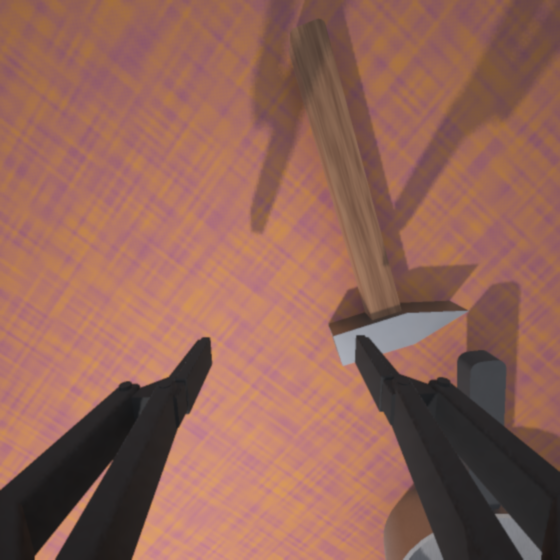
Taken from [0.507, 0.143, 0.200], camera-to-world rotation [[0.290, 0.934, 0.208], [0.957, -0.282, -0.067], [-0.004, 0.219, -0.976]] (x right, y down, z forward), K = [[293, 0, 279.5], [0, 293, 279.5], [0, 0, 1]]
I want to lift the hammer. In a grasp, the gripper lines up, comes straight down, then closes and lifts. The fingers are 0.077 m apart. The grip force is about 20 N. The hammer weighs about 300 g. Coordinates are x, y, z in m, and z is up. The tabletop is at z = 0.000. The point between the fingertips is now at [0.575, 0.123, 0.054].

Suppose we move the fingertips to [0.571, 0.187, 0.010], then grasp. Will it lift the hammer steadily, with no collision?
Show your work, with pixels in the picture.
Open fingertips: [313, 289] and [429, 288]
Their height above the table: 0.010 m
Way in: clear.
The fingers overlap it by 0.006 m from their tips.
Width at the pads: 0.025 m
Once gripped, the pads press on it head-on.
Weight: about 300 g
Center of mass: [379, 313], 0.017 m horizontally from the middle of where it's gripped
The pads can hold that.
Answer: Yes

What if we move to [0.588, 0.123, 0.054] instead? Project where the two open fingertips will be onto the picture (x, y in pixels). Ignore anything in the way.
[219, 371] and [360, 369]

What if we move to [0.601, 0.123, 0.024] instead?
[235, 364] and [352, 362]

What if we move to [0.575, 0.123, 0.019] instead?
[224, 326] and [341, 324]

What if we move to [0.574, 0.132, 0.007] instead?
[238, 315] and [349, 313]

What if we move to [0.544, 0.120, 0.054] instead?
[185, 298] and [335, 296]

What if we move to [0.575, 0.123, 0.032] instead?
[220, 334] and [345, 332]
